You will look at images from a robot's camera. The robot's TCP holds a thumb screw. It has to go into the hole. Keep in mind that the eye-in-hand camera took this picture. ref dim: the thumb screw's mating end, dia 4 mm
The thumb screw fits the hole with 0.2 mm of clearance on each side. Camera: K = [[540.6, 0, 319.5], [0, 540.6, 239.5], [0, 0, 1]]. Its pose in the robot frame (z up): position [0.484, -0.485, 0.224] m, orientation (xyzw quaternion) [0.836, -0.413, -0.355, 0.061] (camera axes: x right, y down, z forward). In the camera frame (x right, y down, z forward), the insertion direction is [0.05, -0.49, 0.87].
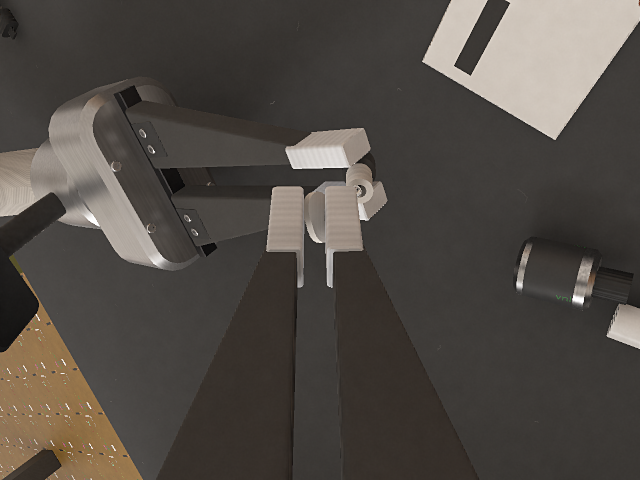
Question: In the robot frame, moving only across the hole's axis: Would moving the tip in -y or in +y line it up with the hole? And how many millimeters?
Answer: 1.1 mm -y
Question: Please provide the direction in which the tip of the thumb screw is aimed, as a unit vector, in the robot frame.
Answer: [0.01, 0.02, -1.00]
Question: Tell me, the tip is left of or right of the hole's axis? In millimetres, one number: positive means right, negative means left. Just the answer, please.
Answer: -0.9
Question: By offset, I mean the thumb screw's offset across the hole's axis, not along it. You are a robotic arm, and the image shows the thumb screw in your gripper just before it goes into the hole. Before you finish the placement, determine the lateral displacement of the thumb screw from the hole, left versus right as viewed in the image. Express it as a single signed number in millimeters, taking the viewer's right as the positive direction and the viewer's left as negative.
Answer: -0.9 mm
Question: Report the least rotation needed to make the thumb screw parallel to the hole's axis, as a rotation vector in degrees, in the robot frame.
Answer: [26, 14, 0]
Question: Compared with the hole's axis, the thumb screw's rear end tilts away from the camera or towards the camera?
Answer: Towards
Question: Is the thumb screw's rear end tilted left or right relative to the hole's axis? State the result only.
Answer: Left
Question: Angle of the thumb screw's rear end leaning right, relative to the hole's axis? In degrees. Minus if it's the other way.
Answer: -29
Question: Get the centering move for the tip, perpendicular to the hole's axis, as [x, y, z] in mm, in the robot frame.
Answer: [-0.2, -1.1, -0.5]
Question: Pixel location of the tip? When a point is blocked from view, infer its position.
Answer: (356, 190)
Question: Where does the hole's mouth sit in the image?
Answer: (359, 191)
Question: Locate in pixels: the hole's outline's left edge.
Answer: (352, 191)
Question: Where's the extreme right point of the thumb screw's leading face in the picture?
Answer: (362, 191)
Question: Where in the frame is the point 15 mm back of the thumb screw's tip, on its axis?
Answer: (331, 208)
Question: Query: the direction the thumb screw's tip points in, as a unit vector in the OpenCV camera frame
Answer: [0.54, -0.41, 0.74]
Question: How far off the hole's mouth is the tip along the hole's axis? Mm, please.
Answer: 1.0 mm
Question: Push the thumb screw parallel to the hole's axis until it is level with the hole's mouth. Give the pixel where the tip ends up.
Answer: (356, 189)
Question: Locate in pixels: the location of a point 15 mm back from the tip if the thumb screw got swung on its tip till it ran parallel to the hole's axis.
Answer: (356, 211)
